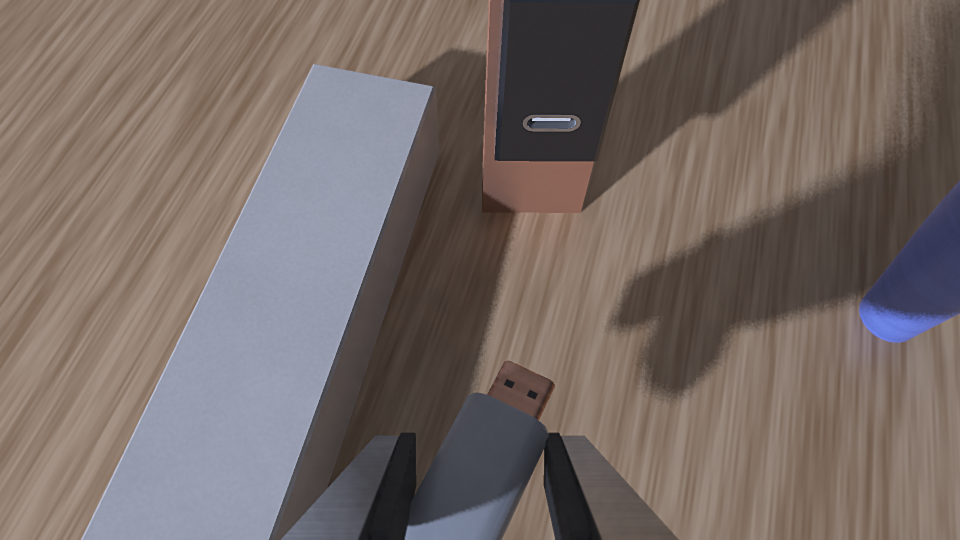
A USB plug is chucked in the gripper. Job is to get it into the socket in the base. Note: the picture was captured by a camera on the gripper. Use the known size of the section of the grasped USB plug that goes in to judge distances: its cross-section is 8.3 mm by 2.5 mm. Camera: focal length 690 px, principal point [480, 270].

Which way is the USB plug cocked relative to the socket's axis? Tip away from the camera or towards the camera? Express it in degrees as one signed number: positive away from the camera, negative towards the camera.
4

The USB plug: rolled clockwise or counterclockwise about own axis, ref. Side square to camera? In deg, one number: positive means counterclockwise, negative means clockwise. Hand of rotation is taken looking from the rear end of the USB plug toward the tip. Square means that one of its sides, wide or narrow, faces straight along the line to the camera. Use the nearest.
6

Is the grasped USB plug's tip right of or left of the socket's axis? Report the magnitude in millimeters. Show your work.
Tip at [529, 372], socket at [551, 123]
Gap along the axis ≈ 44.7 mm
Pushed straight in, it lands at [519, 136]
Its miss has a component of 33.0 px left
Scale that way ≈ 5.69 px/mm
Offset = 33.0 / 5.69 = 5.8 mm
Answer: left, 5.8 mm

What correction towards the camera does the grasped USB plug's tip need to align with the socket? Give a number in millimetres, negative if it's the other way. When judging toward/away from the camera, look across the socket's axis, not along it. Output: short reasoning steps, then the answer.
Tip at [529, 372], socket at [551, 123]
Gap along the axis ≈ 44.7 mm
Pushed straight in, it lands at [519, 136]
Its miss has a component of 10.8 px away from the camera
Scale that way ≈ 3.76 px/mm
Offset = 10.8 / 3.76 = 2.9 mm
Answer: 2.9

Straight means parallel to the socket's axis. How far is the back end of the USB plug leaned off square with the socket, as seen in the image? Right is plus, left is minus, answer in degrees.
-27°

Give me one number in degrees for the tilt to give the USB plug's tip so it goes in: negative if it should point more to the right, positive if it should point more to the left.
+27°

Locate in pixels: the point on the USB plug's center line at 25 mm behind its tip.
[449, 533]

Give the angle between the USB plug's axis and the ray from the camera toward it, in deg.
69°

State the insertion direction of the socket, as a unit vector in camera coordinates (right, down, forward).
[-0.01, -0.87, 0.49]

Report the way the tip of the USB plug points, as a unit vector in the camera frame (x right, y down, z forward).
[0.45, -0.77, 0.45]
